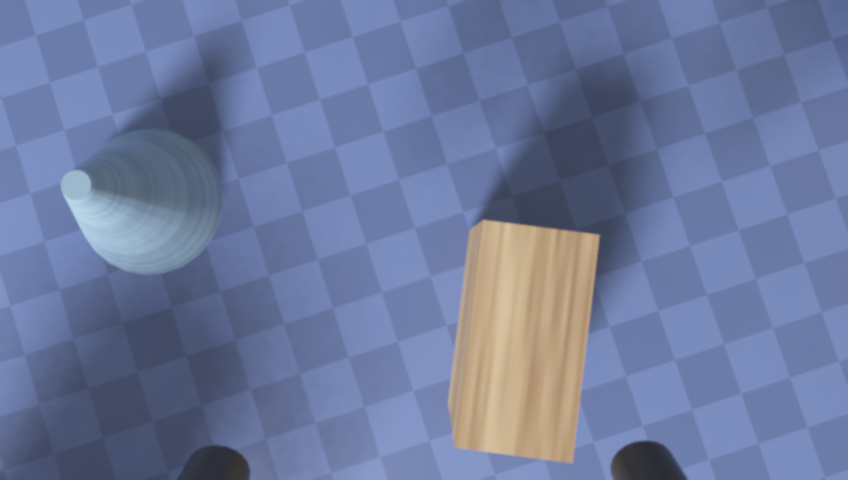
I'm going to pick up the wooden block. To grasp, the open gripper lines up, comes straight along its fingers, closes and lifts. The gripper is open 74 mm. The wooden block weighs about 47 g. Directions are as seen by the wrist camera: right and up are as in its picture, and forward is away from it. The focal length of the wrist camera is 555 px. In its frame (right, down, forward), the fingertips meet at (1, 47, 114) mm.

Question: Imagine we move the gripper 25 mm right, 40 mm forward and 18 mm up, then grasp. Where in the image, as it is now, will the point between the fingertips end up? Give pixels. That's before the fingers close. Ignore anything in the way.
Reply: (519, 345)

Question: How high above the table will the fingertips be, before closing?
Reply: 31 mm

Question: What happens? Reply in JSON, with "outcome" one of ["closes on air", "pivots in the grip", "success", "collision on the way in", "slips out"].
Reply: {"outcome": "success"}

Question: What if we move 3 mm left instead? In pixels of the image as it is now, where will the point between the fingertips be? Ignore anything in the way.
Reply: (414, 467)
